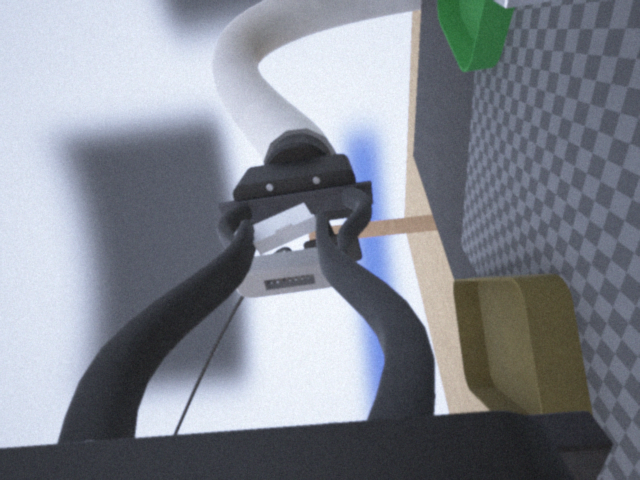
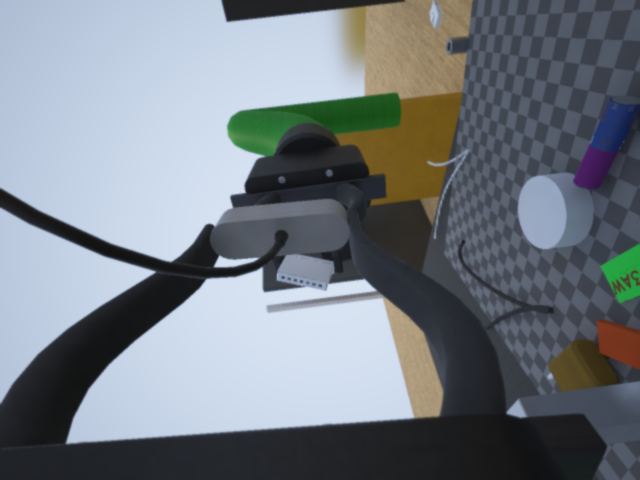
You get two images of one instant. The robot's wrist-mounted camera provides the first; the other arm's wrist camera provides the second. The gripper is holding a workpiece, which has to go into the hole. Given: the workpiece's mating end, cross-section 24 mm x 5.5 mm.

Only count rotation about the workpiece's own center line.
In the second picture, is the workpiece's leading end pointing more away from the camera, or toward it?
Toward
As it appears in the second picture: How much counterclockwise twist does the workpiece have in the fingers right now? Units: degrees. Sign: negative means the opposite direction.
-13
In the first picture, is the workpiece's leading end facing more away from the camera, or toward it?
Away
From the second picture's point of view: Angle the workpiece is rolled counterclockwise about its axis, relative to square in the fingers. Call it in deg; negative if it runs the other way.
-13
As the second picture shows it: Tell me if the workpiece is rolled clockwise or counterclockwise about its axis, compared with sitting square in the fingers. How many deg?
13° clockwise
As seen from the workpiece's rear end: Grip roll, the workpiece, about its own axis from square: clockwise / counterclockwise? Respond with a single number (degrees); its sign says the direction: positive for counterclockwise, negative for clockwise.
13
